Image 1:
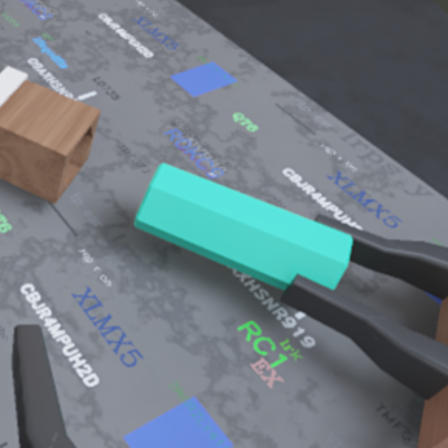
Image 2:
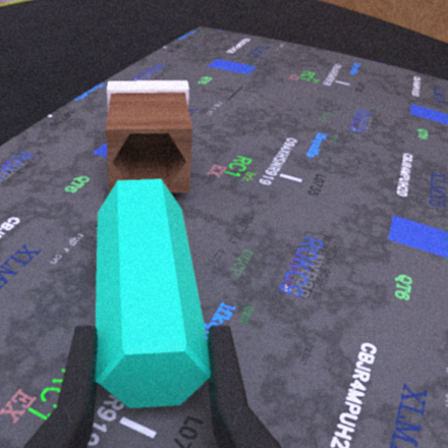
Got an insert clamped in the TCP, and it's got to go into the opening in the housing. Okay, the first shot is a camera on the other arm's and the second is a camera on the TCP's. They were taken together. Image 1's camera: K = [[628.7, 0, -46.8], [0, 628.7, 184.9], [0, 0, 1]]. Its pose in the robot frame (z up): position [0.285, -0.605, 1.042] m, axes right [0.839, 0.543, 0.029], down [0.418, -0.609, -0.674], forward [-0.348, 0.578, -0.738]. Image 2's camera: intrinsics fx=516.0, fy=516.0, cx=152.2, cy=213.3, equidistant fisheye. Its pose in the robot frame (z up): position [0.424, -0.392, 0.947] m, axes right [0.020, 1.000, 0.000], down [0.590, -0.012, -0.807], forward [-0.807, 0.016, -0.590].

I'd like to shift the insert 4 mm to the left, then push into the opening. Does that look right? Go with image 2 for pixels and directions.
No. That move goes the wrong way. Swing the insert's rear end 3 deg to the left, pivoting on its tip. Shift the insert 4 mm to the right. Then guide it straight in.
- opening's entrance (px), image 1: (78, 157)
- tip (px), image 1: (146, 194)
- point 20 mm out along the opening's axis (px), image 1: (116, 174)
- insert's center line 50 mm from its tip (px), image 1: (258, 240)
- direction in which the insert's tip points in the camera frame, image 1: [-0.87, -0.39, 0.32]
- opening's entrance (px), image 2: (149, 162)
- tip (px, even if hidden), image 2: (139, 209)
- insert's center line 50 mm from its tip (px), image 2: (147, 301)
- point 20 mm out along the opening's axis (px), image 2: (150, 186)
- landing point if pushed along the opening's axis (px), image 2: (139, 161)
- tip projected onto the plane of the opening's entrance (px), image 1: (74, 162)
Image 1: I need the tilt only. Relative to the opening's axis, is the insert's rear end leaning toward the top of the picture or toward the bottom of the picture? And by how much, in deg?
up, 2 deg
